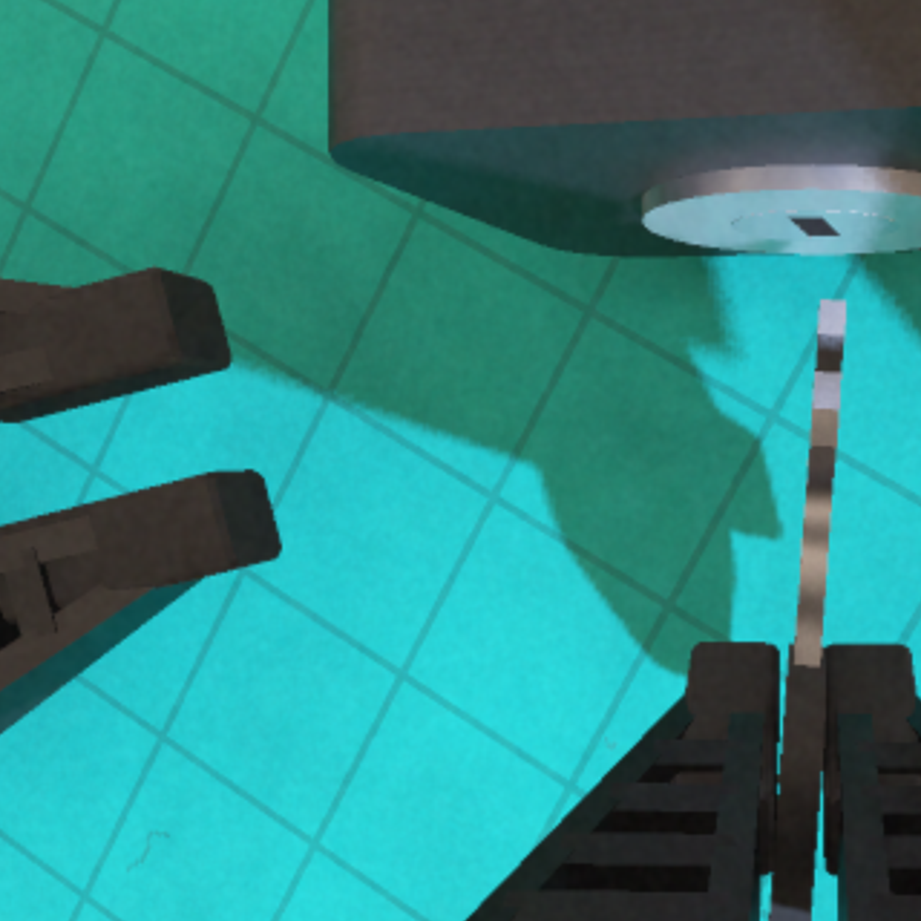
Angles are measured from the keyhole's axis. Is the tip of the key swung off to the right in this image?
Yes.
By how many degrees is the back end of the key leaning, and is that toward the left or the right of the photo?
3.7°, toward the left.
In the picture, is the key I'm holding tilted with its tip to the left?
No
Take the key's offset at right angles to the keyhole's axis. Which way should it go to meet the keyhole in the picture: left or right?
Left
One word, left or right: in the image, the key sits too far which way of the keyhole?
right
